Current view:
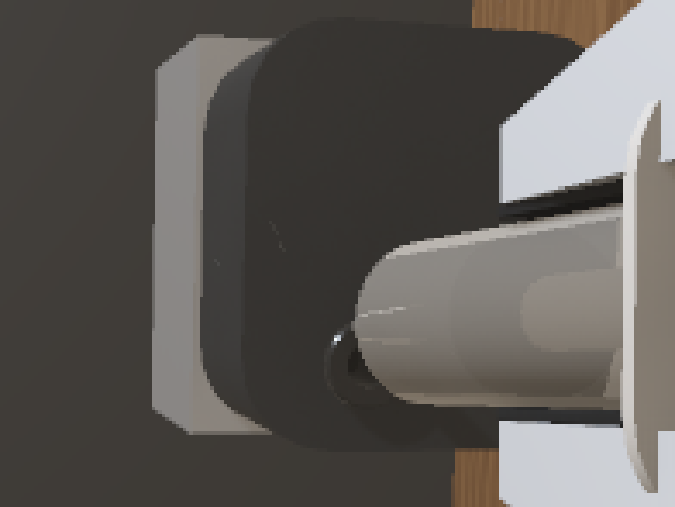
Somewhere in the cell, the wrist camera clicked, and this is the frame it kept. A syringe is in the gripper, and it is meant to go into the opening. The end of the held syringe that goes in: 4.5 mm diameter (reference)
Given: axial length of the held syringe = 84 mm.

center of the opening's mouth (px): [369, 365]
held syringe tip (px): [365, 327]
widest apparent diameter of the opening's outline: 45 px
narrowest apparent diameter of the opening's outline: 43 px
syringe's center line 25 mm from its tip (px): [465, 320]
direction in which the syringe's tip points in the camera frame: [-0.40, -0.02, 0.92]
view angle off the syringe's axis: 26 degrees
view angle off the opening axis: 18 degrees
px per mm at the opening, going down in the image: 7.9
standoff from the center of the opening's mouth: 0 mm
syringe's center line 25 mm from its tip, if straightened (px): [434, 338]
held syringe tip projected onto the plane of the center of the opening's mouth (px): [364, 327]
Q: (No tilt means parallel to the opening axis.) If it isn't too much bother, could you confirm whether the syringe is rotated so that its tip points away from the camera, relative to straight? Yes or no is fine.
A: No
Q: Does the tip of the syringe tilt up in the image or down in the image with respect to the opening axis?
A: down
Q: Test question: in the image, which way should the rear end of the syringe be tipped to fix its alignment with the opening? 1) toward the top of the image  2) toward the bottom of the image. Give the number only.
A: 2
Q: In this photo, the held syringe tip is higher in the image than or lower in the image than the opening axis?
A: higher
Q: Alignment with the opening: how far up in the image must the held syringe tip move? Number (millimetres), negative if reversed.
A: -5
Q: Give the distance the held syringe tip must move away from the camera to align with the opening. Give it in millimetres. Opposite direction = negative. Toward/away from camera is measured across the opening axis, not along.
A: 2
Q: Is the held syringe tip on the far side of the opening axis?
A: no
